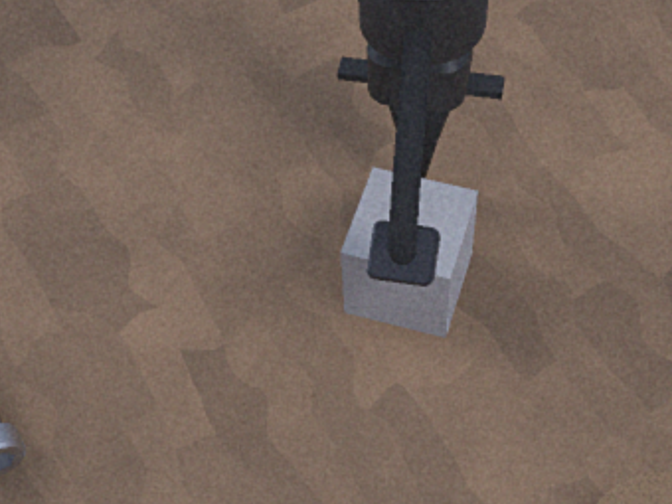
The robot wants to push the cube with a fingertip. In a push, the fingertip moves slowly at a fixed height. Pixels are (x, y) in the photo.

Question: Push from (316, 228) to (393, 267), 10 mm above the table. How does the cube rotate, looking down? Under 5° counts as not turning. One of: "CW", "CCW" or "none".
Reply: none
